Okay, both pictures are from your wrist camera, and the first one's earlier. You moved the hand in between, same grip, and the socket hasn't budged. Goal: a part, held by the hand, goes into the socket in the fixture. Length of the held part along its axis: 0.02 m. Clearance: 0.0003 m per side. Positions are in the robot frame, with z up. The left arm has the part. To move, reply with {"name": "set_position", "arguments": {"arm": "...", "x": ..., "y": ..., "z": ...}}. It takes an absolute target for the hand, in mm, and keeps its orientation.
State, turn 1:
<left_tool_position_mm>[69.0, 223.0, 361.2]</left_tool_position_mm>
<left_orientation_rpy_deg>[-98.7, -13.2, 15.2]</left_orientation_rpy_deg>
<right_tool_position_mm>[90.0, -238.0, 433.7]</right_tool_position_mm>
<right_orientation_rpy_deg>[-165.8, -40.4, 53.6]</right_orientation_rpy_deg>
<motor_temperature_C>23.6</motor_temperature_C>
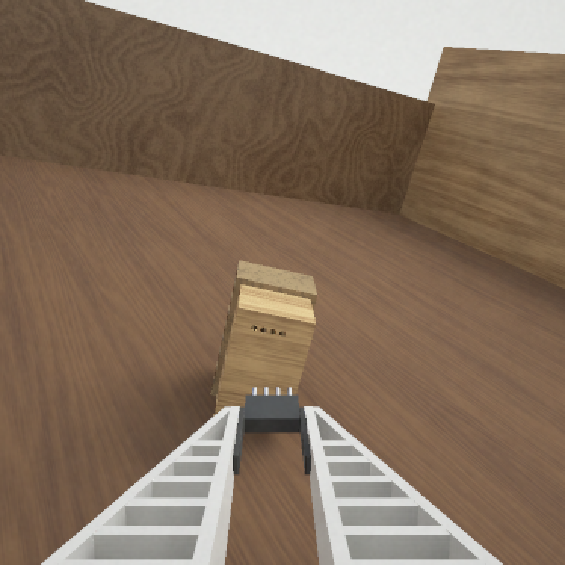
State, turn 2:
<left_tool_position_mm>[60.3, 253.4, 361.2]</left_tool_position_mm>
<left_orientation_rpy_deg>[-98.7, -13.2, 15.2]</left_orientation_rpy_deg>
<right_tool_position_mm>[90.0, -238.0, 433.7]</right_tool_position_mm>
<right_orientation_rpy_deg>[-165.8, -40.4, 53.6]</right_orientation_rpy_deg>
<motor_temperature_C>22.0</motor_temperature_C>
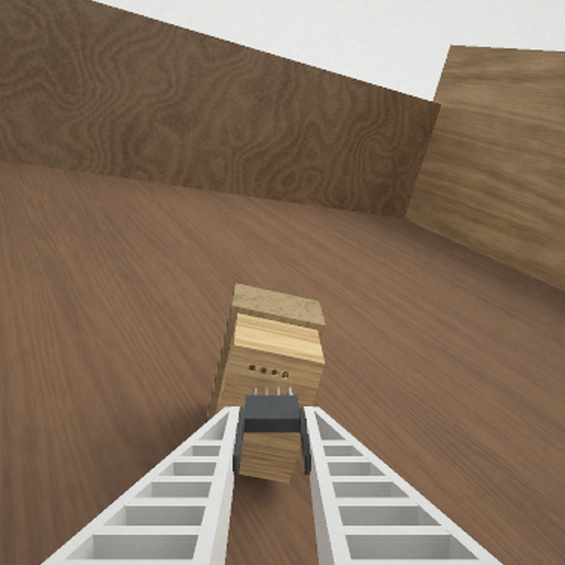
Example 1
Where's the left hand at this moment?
[60.3, 253.4, 361.2]
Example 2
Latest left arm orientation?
[-98.7, -13.2, 15.2]
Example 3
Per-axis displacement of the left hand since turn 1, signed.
[-8.7, 30.4, 0.0]
